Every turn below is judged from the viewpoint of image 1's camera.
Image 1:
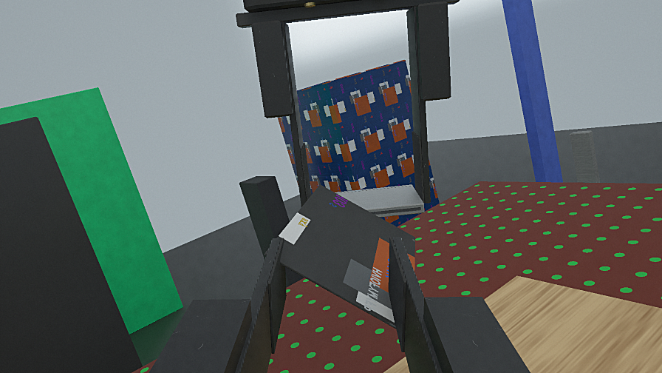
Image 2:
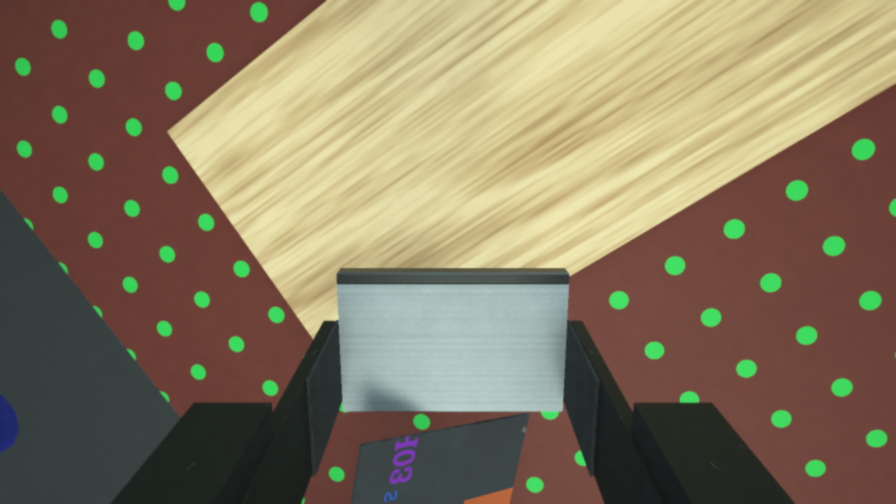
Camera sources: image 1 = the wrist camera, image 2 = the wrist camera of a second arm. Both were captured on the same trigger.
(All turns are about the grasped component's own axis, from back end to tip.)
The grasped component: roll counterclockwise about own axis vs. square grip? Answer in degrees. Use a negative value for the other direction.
-28.0
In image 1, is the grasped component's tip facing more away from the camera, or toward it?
Away
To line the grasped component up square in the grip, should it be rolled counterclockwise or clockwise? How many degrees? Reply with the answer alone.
28.0 deg counterclockwise
